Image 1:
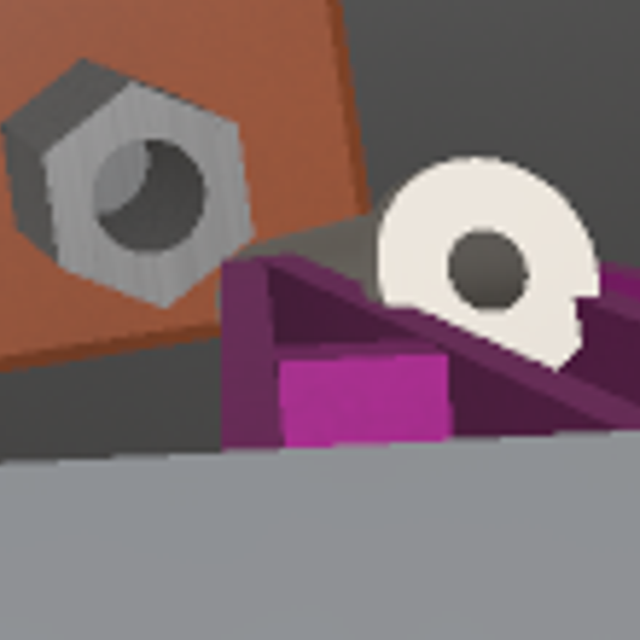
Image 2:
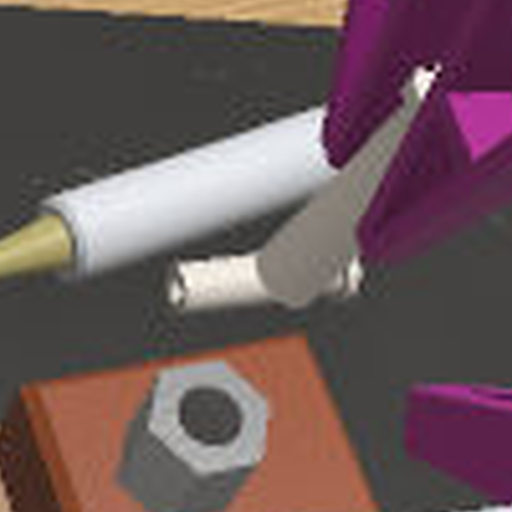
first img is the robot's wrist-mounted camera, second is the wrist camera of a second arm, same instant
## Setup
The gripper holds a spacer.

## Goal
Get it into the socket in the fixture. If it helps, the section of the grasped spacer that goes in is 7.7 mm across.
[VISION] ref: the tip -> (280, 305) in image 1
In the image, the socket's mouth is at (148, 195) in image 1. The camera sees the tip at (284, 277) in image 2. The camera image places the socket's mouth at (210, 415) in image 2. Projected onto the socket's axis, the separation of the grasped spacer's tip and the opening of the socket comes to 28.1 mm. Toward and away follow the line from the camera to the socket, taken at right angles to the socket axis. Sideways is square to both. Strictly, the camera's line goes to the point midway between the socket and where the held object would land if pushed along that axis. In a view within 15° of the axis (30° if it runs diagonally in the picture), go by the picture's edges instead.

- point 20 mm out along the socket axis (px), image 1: (243, 257)
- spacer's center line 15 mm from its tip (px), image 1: (374, 289)
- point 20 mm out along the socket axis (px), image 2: (268, 323)
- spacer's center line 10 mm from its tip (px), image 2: (341, 222)
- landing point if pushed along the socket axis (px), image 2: (201, 411)
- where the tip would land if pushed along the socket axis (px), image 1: (140, 210)

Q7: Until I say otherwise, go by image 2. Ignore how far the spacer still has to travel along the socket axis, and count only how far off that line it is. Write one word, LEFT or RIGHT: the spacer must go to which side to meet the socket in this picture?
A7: RIGHT

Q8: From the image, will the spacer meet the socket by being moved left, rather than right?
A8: No

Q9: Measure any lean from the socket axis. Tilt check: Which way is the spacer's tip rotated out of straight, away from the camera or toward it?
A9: The tip is rotated 12° toward the camera.

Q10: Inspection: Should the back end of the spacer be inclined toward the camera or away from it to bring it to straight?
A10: The back end should be inclined 12° toward the camera.

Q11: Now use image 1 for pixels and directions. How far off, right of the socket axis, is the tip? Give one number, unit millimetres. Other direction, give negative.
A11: -0.6

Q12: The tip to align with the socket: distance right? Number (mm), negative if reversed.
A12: 0.6

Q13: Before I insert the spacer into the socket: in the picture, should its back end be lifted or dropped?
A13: Dropped

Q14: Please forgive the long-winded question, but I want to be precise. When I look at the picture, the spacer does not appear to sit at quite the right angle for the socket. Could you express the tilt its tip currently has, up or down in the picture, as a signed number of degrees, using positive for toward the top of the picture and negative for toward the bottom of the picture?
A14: -17°
